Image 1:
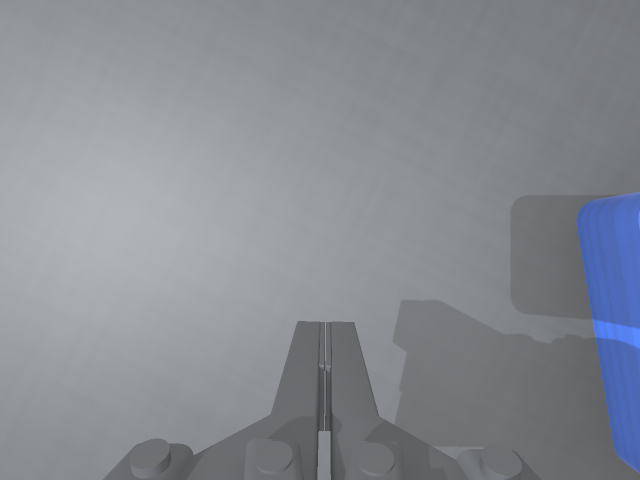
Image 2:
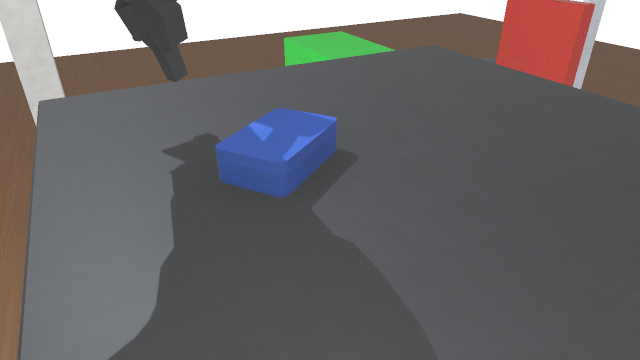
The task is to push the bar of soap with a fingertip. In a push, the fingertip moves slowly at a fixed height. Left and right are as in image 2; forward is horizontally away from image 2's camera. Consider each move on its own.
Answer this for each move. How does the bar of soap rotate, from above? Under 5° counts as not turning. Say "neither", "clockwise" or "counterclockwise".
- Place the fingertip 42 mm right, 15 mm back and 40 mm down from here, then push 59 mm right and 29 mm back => clockwise
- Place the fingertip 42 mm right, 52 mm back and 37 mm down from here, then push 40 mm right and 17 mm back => neither
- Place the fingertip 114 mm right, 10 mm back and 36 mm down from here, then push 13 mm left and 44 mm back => neither
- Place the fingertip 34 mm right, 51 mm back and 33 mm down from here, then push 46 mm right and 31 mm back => counterclockwise
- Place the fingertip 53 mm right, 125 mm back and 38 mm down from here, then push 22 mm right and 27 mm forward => neither
